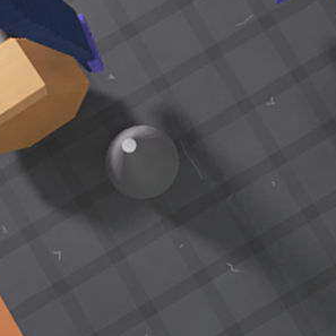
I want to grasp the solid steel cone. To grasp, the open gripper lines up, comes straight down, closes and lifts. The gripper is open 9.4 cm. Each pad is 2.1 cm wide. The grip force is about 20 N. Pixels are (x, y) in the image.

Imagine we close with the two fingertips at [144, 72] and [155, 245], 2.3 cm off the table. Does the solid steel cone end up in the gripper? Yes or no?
Yes
